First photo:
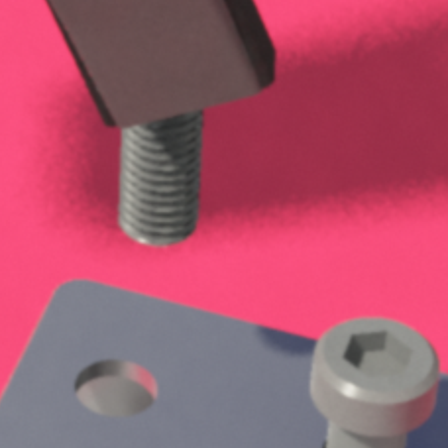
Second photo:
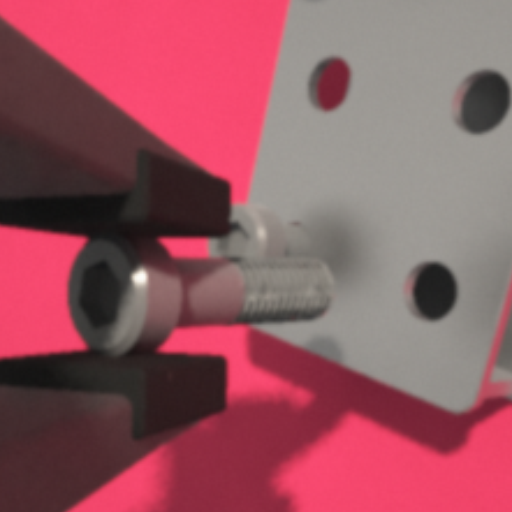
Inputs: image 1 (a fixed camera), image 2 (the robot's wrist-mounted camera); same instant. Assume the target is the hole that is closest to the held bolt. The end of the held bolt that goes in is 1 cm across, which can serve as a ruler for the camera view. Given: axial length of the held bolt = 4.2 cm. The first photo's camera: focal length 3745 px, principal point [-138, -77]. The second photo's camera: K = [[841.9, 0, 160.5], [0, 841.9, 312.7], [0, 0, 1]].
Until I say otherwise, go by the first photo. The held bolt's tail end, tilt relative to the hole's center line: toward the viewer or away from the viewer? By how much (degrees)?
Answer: 2° away
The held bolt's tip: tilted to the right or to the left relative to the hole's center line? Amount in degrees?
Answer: 2° right
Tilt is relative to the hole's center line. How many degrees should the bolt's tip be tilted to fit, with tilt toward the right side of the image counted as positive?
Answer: -2°
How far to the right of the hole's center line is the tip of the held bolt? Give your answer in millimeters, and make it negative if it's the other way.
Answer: 3.7
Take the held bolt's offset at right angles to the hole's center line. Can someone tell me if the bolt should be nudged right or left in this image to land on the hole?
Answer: It should be nudged left.
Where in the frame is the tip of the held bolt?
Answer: [158, 223]
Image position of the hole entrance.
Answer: [116, 388]
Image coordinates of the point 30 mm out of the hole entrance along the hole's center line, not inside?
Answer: [129, 210]
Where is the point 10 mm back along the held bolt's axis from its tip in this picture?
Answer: [161, 159]
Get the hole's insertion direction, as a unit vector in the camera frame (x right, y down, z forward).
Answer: [-0.02, 0.80, 0.59]
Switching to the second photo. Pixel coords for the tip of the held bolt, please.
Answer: [310, 289]
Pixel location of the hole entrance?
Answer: [429, 291]
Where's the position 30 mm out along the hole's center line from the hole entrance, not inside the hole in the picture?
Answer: [322, 288]
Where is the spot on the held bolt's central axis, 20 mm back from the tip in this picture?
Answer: [223, 291]
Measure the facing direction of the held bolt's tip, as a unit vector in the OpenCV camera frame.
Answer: [0.73, -0.04, 0.68]
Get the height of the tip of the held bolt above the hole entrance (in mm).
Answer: 28.2
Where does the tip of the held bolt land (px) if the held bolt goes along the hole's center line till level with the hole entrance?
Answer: [411, 292]
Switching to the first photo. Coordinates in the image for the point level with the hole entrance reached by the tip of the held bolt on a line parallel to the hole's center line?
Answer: [144, 389]
